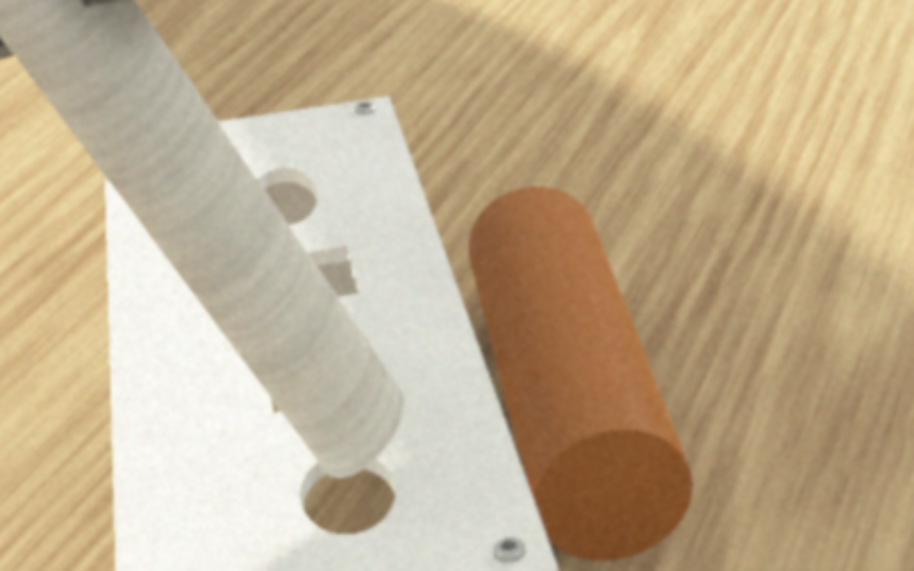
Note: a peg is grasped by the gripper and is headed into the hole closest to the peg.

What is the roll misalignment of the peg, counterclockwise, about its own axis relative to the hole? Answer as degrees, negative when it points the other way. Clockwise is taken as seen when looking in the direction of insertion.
-17

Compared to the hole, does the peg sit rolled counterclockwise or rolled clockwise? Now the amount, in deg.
Clockwise, 17°

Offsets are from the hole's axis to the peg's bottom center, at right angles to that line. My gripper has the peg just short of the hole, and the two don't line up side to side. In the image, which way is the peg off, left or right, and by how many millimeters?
Right, 3.5 mm

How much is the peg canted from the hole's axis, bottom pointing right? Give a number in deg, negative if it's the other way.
22

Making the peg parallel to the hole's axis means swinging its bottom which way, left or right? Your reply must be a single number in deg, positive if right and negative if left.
-22
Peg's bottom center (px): [361, 427]
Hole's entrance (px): [347, 491]
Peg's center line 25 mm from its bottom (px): [266, 293]
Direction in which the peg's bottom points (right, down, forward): [0.40, 0.72, 0.57]
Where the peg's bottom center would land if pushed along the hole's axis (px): [372, 488]
